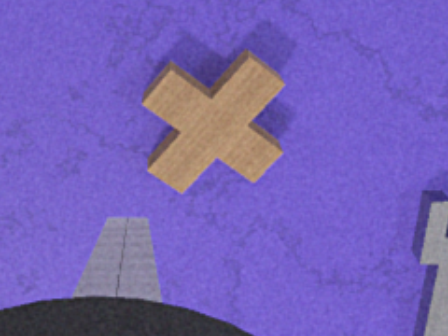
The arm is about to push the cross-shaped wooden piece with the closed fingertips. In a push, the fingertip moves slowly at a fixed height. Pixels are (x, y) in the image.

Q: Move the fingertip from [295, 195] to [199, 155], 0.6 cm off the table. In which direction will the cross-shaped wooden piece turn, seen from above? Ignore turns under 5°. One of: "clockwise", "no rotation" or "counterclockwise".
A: clockwise
